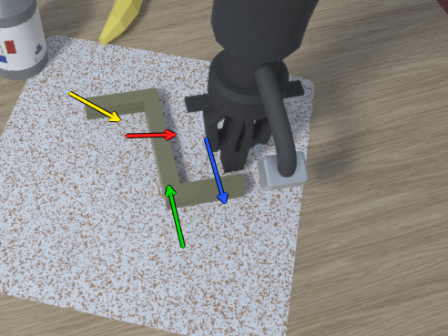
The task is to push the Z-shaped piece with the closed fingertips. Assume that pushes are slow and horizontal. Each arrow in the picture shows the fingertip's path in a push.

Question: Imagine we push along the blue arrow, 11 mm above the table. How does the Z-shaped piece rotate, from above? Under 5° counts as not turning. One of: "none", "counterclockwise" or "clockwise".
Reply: clockwise
